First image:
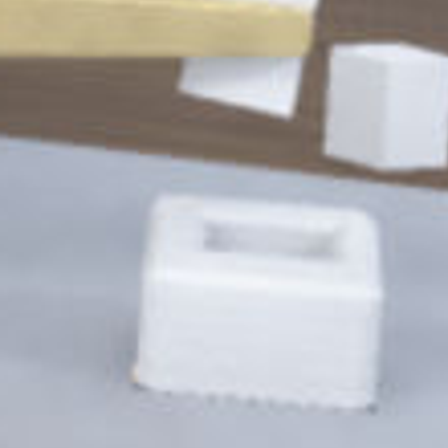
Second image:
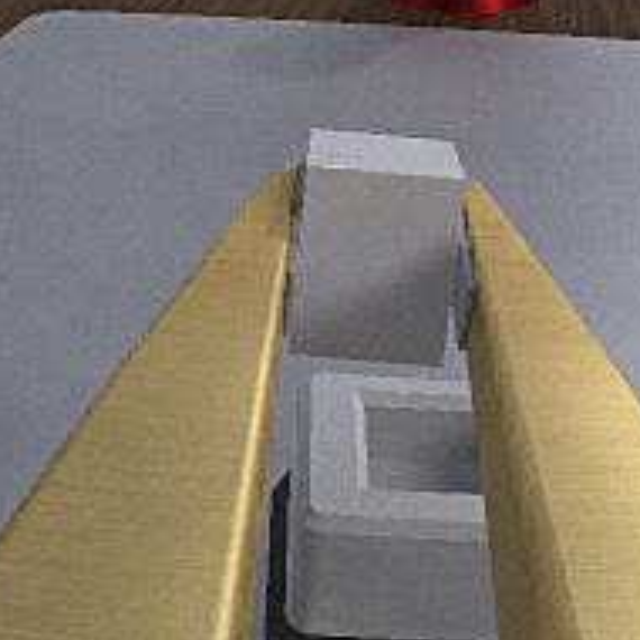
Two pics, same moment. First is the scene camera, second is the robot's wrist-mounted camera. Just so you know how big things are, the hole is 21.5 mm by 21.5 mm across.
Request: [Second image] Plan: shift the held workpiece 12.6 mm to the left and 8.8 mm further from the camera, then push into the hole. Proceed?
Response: No. That move goes the wrong way. Tilt the held workpiece's back end 8° nearer to the camera, pivoting on its leading end. Move the held workpiece 12.6 mm to the right and 8.8 mm further from the camera. Then guide it straight in.
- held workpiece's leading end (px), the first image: (236, 89)
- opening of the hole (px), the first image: (269, 234)
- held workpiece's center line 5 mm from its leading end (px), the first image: (242, 62)
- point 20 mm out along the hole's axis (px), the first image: (277, 121)
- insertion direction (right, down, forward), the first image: [-0.04, 0.99, 0.17]
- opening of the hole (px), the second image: (441, 440)
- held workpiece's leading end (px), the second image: (364, 332)
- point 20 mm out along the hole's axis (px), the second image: (460, 321)
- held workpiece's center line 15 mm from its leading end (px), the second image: (376, 223)
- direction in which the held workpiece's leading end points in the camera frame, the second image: [-0.09, 0.96, 0.25]
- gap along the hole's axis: 21.3 mm
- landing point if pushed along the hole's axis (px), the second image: (348, 463)
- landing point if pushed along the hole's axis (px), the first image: (228, 208)
